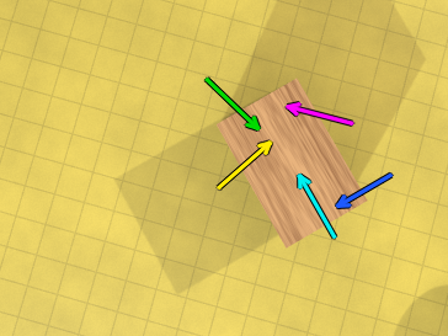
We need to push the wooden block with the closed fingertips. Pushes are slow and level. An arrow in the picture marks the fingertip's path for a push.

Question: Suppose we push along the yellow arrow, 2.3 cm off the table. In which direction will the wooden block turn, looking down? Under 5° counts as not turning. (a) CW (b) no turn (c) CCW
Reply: a
